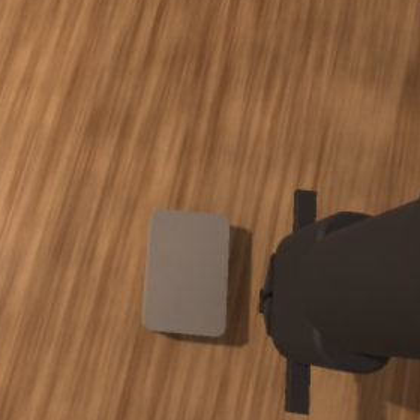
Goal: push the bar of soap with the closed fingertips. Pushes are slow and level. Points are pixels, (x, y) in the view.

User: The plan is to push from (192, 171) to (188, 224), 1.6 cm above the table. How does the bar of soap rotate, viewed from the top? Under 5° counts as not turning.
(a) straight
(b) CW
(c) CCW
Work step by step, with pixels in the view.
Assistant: In the view, it goes mostly down.
The center of mass is at (184, 272).
The push's line passes through the center of mass.
Pushing down, through the center of mass, slides it with almost no turn.
Answer: a
